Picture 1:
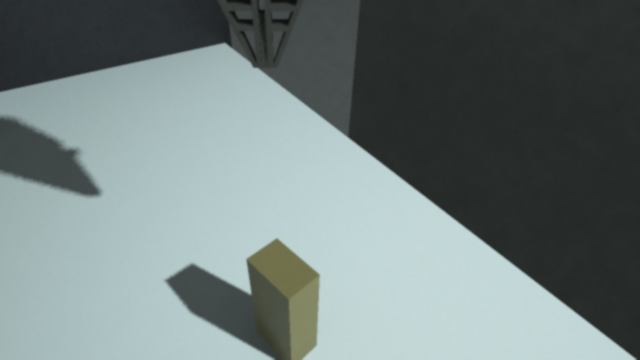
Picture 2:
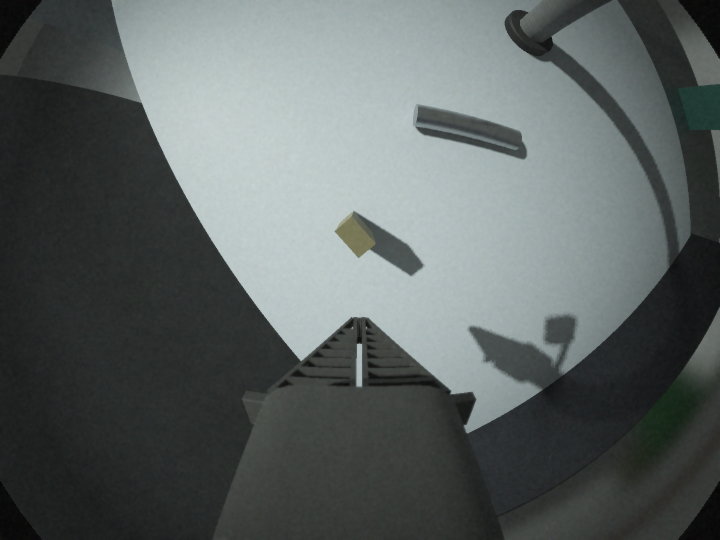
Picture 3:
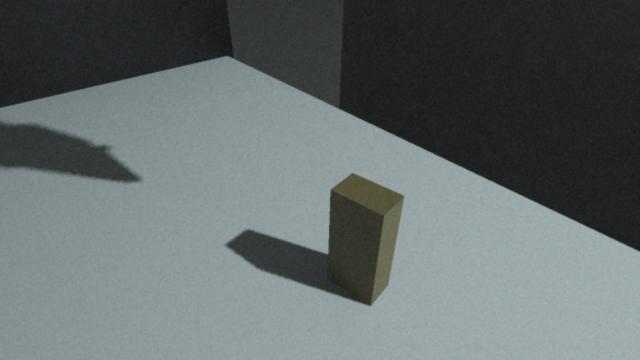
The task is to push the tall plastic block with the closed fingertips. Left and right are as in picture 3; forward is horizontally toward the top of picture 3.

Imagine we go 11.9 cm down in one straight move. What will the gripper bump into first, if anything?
Nothing
